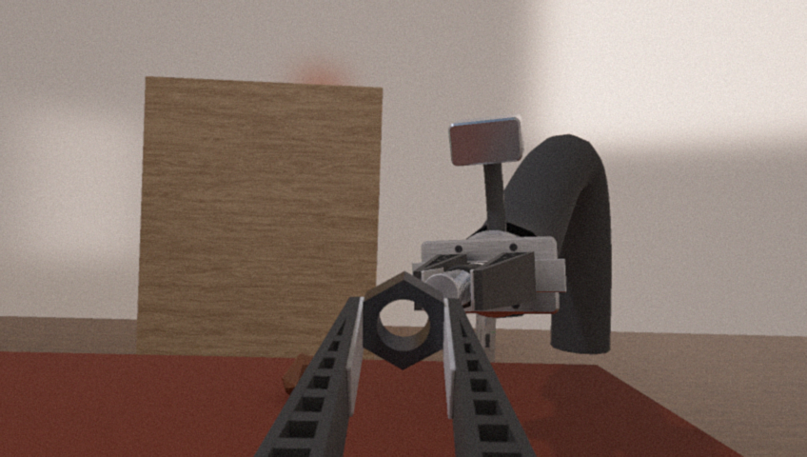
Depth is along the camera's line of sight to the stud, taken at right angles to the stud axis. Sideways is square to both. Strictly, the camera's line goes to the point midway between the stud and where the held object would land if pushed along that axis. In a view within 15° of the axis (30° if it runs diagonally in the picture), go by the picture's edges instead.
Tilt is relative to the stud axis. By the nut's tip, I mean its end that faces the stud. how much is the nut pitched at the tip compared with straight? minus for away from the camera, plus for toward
-14°
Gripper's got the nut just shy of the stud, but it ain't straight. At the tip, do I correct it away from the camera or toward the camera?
Toward
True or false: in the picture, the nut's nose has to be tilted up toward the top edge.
False
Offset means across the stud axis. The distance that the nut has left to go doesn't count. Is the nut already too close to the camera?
No
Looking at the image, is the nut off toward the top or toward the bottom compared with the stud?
It's off toward the bottom of the image.
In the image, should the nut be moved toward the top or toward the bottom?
Top
